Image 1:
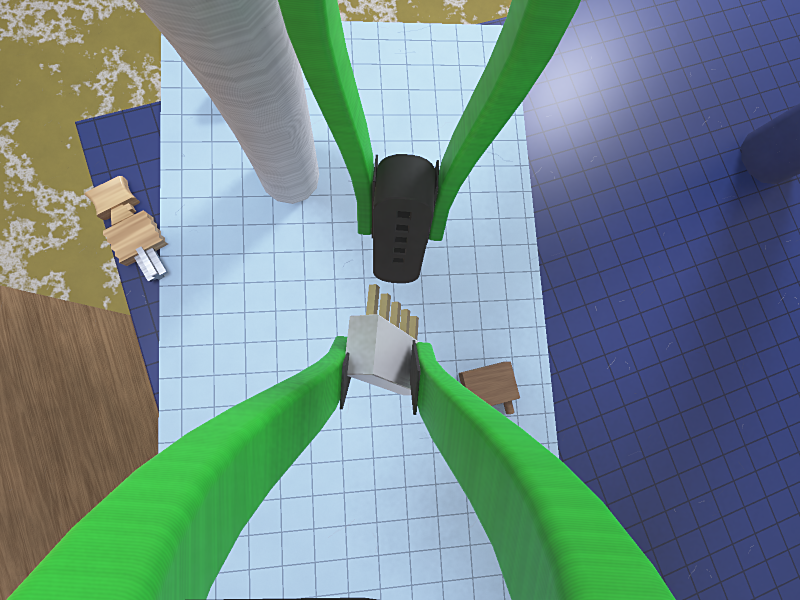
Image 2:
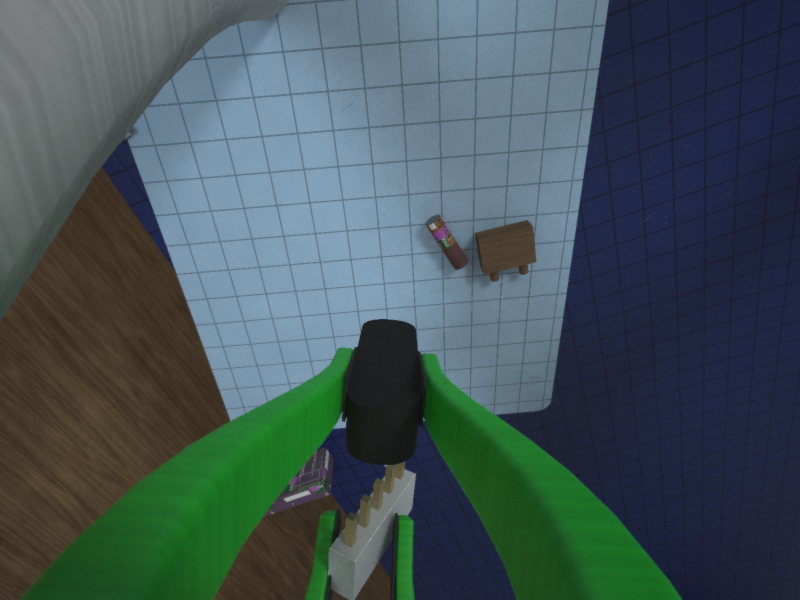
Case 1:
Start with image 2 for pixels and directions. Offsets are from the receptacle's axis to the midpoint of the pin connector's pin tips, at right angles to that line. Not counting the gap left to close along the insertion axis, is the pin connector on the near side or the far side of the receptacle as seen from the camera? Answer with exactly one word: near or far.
near
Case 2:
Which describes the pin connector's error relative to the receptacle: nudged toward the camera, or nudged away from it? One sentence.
It's nudged toward the camera.
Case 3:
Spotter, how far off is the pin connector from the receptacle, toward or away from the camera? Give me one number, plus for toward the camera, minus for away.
+2 mm
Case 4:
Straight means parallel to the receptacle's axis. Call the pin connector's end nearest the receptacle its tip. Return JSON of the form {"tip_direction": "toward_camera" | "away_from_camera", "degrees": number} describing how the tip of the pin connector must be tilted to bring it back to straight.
{"tip_direction": "away_from_camera", "degrees": 3}
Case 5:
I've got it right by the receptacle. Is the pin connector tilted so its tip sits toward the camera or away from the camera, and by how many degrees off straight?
Tip toward the camera, 3°
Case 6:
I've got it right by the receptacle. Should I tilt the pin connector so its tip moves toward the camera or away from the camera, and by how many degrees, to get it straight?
Tip away from the camera, 3°
